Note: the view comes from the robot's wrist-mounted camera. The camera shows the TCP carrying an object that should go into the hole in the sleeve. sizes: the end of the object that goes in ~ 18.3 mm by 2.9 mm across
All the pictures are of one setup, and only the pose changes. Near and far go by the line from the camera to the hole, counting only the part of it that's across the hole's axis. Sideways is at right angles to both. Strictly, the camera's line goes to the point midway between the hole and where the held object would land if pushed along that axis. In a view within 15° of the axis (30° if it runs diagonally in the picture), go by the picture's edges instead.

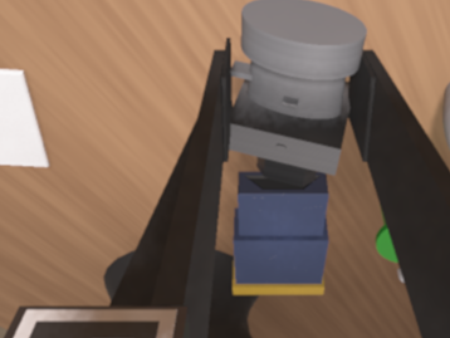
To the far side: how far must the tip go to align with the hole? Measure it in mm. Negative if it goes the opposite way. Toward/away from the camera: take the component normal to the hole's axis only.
5.7
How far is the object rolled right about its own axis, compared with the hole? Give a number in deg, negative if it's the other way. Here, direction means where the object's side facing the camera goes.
-16
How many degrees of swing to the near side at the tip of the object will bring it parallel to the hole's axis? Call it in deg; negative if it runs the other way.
1
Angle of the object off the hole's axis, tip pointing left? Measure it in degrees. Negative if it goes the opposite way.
2

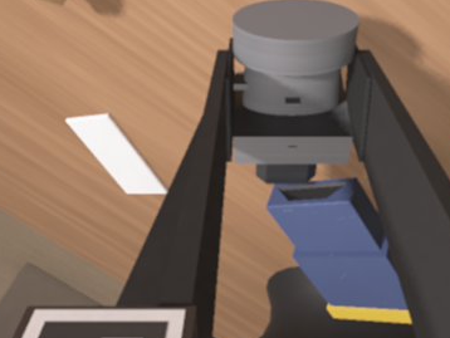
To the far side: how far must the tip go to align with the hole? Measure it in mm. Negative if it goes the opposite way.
-3.2
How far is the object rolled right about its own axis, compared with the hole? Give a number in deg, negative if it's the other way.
19
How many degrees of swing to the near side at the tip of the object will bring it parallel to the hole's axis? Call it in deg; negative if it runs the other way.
20
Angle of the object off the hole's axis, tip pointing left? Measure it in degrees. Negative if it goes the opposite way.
23
